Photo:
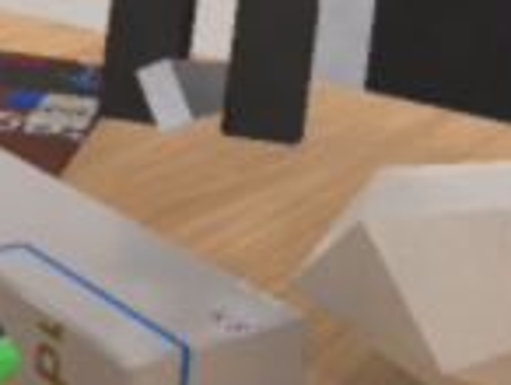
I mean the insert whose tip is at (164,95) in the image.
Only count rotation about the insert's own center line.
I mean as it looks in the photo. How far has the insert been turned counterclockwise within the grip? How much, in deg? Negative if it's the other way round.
29
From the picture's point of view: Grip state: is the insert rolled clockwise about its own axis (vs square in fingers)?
no
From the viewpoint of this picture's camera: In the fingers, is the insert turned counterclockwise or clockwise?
counterclockwise
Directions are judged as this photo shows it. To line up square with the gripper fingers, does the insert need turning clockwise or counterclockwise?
clockwise
